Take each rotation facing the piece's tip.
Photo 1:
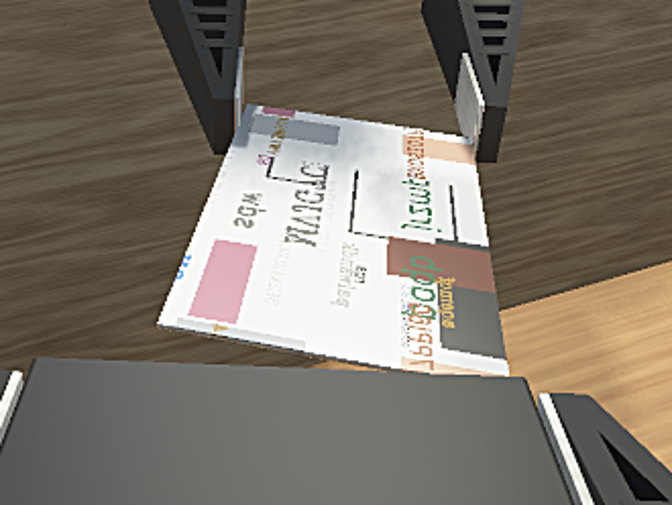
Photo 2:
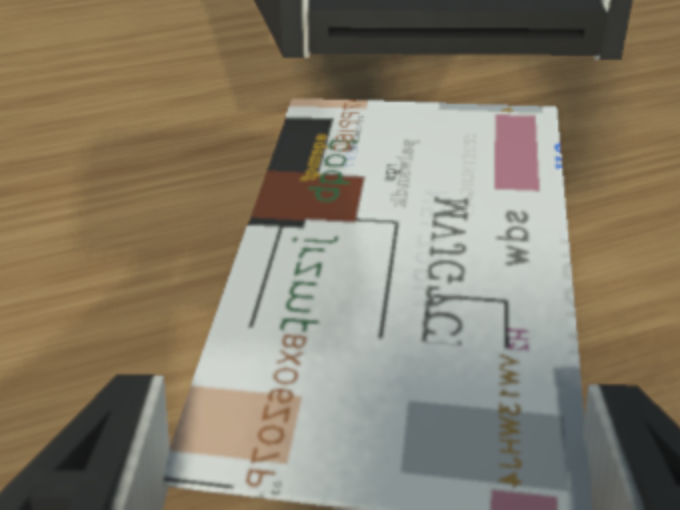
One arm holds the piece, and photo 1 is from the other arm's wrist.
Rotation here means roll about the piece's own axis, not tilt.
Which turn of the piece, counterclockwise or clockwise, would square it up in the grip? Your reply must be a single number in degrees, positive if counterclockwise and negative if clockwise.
+4
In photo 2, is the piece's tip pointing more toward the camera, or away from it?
away
